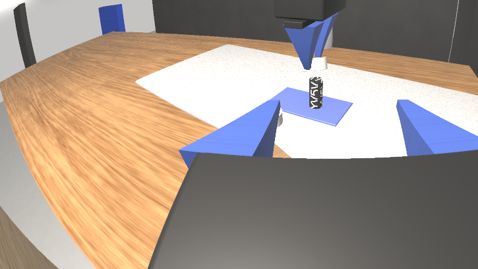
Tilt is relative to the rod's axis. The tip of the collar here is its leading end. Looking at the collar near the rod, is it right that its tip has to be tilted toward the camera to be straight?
No
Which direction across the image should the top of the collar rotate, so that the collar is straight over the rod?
Right
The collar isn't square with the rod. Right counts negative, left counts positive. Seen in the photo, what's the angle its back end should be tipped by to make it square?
-6°
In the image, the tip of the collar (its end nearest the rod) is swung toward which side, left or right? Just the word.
right
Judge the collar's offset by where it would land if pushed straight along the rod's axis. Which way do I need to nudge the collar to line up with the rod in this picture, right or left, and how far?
Right, 2.2 mm
